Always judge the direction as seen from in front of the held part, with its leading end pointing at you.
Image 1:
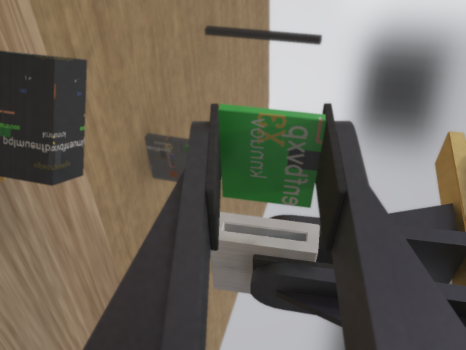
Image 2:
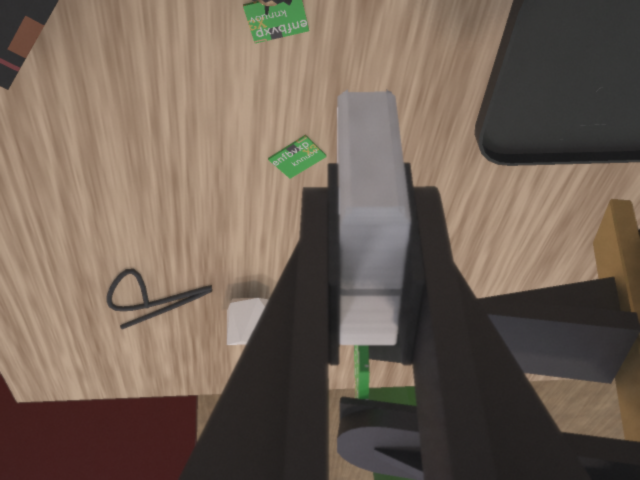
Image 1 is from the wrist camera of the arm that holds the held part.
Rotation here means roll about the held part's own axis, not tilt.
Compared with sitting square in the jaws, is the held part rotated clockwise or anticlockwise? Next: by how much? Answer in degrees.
Anticlockwise, 9°
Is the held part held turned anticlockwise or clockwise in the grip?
Anticlockwise
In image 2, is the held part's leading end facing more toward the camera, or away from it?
Toward
